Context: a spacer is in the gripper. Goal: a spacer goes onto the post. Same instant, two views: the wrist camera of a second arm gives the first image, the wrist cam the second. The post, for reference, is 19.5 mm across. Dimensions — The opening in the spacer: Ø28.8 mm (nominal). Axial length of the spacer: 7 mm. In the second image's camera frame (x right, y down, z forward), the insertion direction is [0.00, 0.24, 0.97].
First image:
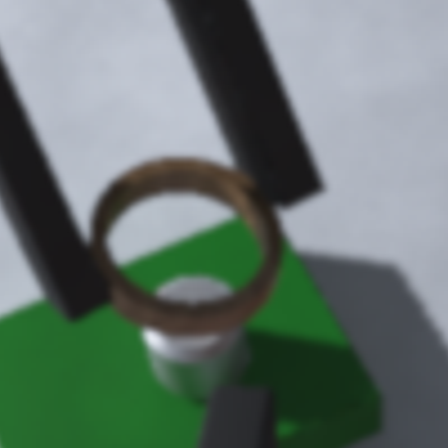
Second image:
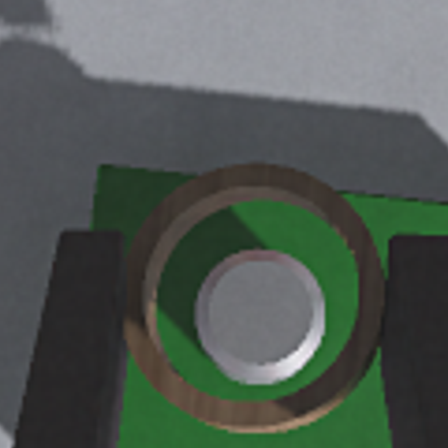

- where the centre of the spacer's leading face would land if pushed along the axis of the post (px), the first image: [194, 309]
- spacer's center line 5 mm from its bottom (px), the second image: [252, 295]
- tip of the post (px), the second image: [260, 312]
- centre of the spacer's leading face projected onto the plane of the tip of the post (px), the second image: [255, 315]
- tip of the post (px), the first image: [191, 313]
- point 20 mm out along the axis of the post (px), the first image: [180, 255]
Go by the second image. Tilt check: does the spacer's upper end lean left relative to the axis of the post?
yes
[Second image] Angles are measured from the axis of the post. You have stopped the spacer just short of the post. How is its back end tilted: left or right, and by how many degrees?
Left, 10°
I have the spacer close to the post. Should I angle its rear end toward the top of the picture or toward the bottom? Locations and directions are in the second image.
Bottom
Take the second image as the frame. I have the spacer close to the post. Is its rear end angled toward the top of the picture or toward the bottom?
Top
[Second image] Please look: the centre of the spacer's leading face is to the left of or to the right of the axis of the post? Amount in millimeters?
0.8 mm left
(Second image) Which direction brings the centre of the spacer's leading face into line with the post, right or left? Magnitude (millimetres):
0.8 mm right
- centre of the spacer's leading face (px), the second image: [258, 302]
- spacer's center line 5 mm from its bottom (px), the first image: [186, 241]
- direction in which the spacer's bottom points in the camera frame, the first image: [-0.21, 0.56, 0.80]
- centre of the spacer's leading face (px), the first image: [183, 257]
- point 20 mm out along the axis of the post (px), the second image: [264, 296]
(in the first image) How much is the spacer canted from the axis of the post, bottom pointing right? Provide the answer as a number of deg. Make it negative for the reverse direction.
-11
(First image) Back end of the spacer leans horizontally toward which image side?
Right
